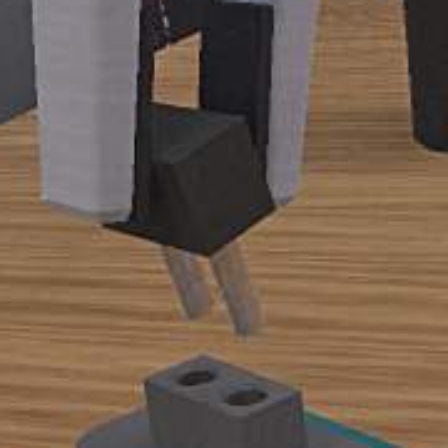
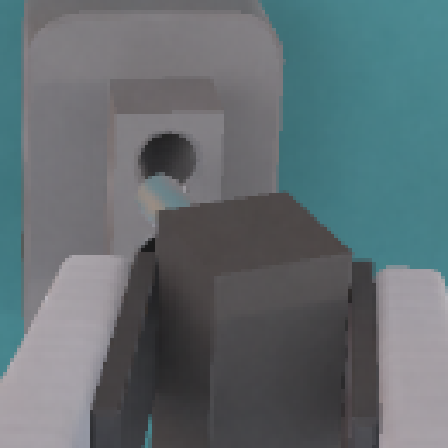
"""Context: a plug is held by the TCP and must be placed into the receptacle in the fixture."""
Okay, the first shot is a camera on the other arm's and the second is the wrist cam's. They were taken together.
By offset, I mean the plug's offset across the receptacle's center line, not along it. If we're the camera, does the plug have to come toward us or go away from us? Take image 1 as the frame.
toward us
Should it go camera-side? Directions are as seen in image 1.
Yes.
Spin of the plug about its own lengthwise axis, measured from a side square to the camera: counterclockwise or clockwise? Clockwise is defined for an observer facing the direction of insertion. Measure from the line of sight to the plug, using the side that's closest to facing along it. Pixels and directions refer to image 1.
counterclockwise
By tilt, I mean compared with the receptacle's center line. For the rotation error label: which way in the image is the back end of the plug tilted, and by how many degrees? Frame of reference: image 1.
Left, 12°
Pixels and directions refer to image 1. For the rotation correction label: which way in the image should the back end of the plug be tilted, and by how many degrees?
Right, 12°
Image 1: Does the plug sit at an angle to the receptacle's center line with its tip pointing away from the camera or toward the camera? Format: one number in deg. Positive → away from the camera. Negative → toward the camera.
8
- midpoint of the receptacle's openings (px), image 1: (220, 384)
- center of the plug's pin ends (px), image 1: (225, 317)
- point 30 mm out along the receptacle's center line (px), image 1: (194, 191)
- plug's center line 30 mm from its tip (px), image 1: (156, 138)
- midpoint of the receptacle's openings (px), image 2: (167, 213)
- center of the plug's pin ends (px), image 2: (156, 248)
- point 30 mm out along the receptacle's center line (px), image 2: (198, 345)
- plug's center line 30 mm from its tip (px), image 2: (273, 387)
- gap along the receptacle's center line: 10.2 mm
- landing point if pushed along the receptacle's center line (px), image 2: (148, 208)
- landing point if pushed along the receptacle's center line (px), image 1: (233, 380)
